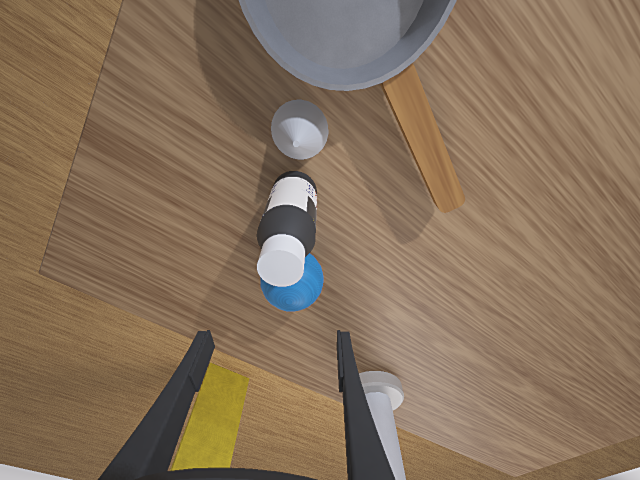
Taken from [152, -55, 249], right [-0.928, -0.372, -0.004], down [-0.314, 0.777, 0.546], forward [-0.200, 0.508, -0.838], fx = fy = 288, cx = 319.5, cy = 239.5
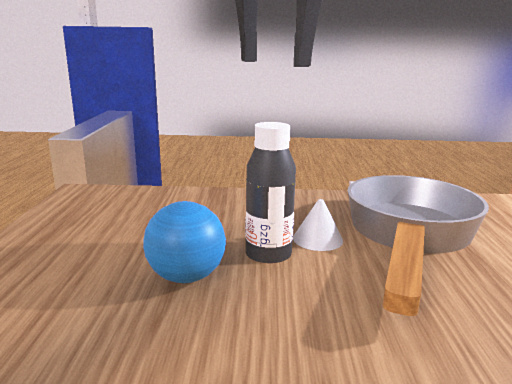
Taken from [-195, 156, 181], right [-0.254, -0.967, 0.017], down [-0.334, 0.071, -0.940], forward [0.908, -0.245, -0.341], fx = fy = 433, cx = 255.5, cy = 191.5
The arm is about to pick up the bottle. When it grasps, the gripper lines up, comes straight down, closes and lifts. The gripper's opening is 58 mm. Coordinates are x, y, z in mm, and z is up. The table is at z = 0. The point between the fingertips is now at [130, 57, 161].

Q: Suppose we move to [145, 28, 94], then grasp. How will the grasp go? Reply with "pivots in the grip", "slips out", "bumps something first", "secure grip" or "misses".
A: misses

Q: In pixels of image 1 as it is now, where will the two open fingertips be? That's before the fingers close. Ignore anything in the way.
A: [232, 211] and [328, 211]

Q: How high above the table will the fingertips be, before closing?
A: 94 mm

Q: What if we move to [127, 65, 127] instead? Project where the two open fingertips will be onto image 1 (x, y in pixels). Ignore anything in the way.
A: [234, 299] and [333, 299]

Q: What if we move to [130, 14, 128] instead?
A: [250, 229] and [368, 229]

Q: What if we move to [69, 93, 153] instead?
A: [309, 388] and [406, 388]

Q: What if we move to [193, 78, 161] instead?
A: [68, 333] and [193, 333]
